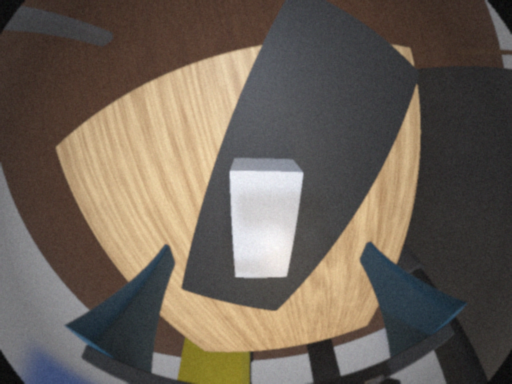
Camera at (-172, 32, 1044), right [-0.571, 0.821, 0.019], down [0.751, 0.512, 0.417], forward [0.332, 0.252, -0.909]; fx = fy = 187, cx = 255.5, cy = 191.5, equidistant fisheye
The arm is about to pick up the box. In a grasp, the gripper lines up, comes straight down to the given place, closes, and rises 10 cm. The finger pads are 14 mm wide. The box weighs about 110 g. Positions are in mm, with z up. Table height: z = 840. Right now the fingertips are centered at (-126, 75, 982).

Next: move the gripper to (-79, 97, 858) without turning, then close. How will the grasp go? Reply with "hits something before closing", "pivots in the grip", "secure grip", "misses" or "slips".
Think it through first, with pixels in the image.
Open fingertips: (211, 213) and (293, 213)
Their height above the table: 18 mm
Way in: clear.
The fingers overlap it by 29 mm from their tips.
Width at the pads: 65 mm
Once gripped, the pads press on it head-on.
Weight: about 110 g
Center of mass: (262, 223), 10 mm horizontally from the middle of where it's gripped
The pads can hold that.
Answer: secure grip
